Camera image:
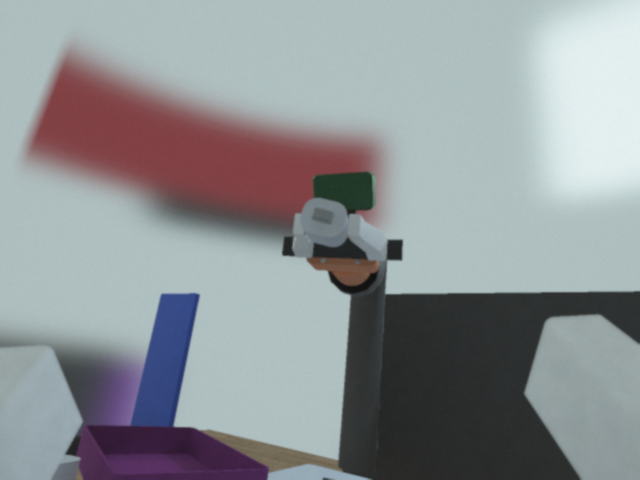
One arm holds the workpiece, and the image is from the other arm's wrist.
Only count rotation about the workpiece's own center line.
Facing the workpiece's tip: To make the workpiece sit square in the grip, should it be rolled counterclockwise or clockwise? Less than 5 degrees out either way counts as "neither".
Counterclockwise
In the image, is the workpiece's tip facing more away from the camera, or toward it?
Toward
